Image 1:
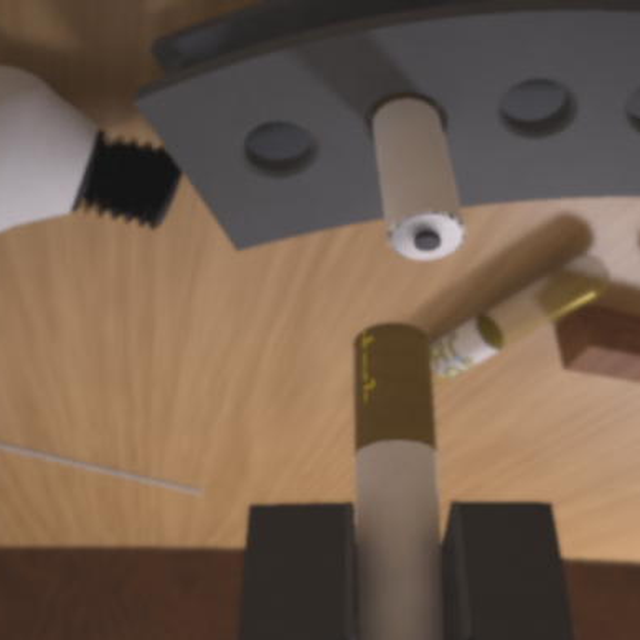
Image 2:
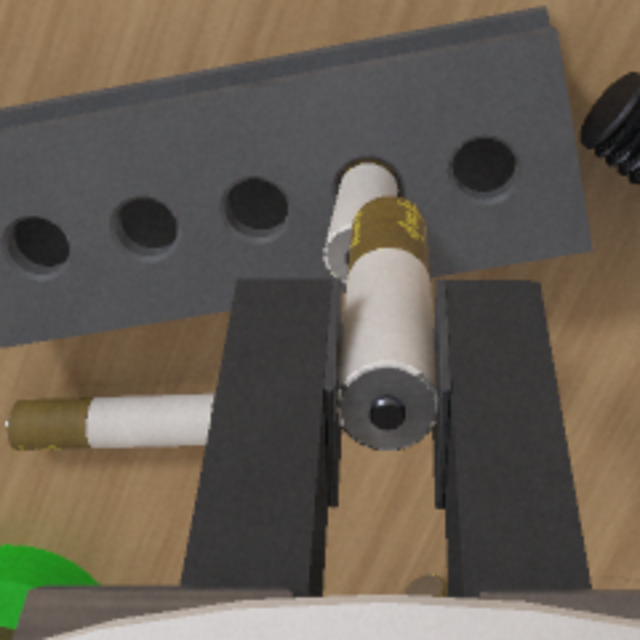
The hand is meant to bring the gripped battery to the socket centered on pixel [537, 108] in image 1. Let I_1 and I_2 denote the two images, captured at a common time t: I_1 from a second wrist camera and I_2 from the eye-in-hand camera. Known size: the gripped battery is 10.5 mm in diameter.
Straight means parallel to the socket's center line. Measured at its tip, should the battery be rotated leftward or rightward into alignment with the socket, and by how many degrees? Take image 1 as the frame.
Leftward, 2°
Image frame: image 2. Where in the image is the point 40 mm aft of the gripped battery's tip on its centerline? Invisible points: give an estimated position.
(387, 387)
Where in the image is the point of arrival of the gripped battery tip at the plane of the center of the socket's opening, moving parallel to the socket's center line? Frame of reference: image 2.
(399, 140)
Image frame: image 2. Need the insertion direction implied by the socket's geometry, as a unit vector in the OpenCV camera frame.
[0.04, -0.30, 0.95]
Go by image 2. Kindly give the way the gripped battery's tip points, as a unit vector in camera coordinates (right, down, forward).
[0.00, -0.30, 0.95]
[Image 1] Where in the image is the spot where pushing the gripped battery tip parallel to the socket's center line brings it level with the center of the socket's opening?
(372, 165)
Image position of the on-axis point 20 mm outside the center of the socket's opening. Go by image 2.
(234, 259)
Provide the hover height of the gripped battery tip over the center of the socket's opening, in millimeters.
37.7 mm
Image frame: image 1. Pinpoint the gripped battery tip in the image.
(391, 341)
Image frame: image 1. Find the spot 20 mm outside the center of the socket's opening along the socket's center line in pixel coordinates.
(569, 189)
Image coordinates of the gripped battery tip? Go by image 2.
(389, 229)
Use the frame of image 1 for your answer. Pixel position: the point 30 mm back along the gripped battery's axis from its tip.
(398, 552)
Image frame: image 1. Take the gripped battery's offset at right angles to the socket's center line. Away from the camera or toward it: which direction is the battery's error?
Away from the camera.
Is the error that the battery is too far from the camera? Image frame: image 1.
Yes
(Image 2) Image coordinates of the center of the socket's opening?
(255, 210)
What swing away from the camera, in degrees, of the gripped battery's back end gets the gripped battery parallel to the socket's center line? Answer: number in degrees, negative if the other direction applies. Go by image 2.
1
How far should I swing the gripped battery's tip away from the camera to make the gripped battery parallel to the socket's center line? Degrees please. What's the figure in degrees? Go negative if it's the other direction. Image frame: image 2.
-1
